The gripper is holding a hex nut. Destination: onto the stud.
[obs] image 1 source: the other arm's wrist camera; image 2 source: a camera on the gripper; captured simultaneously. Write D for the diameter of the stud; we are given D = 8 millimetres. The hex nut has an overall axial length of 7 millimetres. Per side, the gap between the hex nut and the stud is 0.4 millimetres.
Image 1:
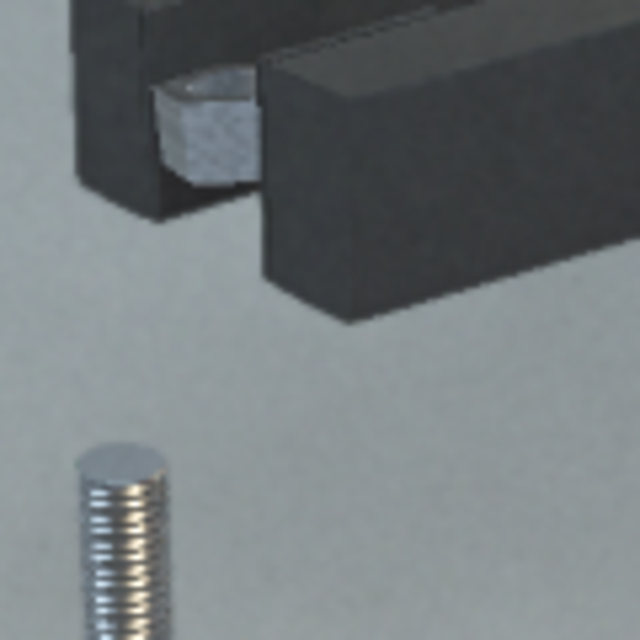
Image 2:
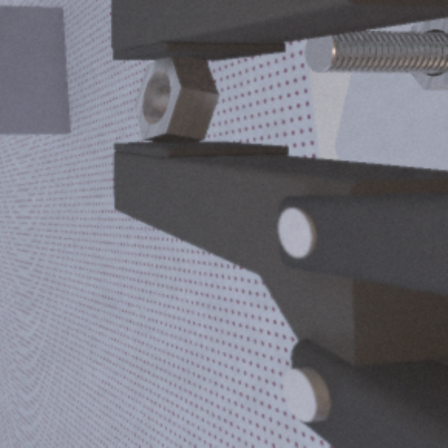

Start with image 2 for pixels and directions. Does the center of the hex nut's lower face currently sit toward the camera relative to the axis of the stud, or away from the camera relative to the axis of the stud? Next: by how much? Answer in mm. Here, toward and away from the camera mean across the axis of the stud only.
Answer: 7.8 mm toward
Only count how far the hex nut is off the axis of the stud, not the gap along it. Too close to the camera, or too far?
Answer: Too close.
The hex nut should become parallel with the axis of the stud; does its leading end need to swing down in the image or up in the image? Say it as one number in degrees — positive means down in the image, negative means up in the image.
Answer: -10
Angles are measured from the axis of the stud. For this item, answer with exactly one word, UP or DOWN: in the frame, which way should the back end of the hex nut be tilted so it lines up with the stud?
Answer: DOWN
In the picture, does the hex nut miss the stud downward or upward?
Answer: It misses downward in the picture.
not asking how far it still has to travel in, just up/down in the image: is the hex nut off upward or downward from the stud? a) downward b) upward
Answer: a
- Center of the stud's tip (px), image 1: [121, 461]
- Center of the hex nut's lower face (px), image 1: [253, 161]
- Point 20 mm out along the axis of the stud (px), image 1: [113, 248]
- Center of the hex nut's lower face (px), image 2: [194, 104]
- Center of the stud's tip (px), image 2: [318, 51]
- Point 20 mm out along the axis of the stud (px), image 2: [218, 50]
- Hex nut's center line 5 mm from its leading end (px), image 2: [166, 99]
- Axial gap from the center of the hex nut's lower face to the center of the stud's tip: 29.1 mm
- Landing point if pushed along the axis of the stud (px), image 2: [350, 103]
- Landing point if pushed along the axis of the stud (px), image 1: [261, 480]
